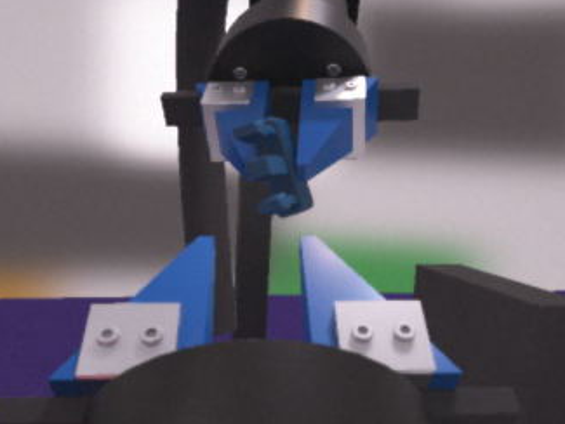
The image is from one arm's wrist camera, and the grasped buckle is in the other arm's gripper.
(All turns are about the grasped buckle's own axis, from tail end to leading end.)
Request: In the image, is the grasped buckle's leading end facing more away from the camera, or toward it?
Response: Toward
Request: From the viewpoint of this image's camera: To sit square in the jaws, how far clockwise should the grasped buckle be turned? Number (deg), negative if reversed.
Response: 17
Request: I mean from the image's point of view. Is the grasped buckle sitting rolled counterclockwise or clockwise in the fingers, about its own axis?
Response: Counterclockwise
